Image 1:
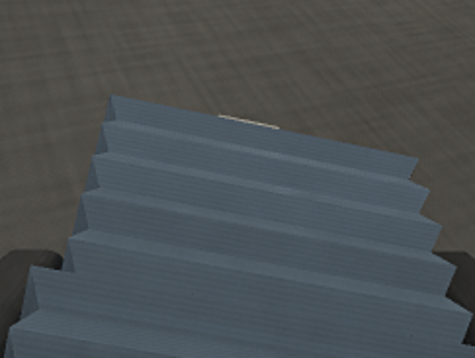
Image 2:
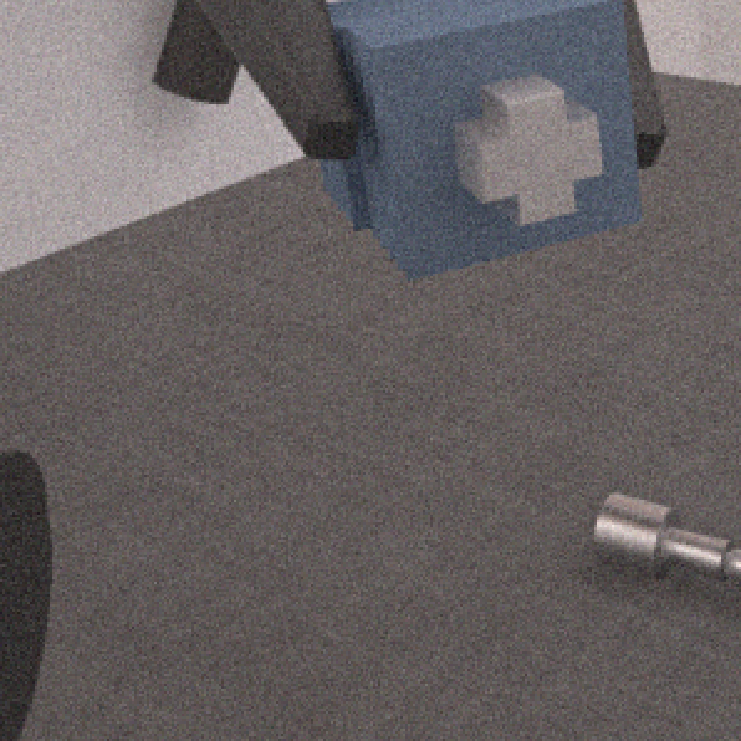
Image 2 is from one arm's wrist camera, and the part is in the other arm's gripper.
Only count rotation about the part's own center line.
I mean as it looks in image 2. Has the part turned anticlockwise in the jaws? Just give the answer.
Yes

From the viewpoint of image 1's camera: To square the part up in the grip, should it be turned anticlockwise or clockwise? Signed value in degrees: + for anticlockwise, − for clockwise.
15

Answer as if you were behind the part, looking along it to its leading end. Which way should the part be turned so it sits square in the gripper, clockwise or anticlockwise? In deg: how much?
15 degrees anticlockwise

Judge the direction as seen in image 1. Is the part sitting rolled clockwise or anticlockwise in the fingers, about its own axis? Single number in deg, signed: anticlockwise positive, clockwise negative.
-15
